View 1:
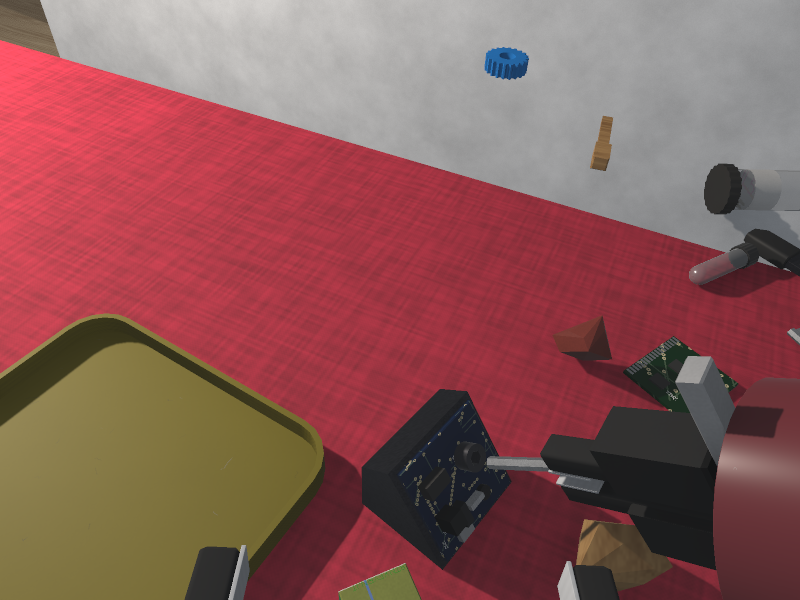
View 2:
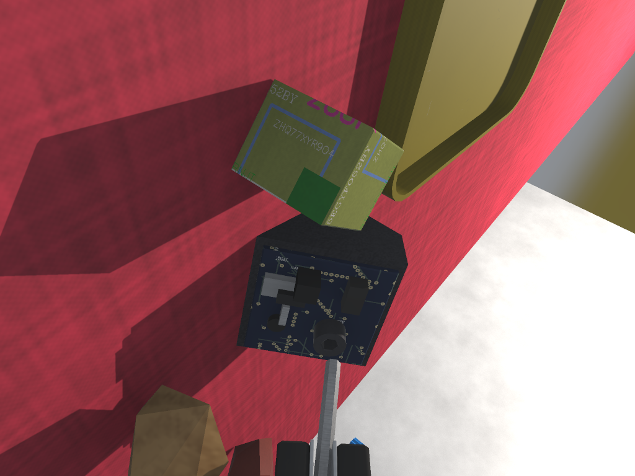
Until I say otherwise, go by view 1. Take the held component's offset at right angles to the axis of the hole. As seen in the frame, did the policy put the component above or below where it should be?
Below
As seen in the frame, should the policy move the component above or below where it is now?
Above
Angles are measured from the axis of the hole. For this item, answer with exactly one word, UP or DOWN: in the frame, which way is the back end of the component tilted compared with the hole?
UP
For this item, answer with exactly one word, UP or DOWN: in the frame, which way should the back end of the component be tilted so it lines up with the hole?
DOWN
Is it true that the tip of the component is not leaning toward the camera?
No
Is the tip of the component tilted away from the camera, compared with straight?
No
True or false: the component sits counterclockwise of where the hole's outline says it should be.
True.
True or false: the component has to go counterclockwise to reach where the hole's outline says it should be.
False.
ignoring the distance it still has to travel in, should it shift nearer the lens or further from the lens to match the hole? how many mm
further from the lens, 1 mm
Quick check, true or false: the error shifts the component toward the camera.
True
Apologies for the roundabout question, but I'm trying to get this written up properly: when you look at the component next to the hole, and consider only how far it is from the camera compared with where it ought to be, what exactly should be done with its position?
Move it farther from the camera
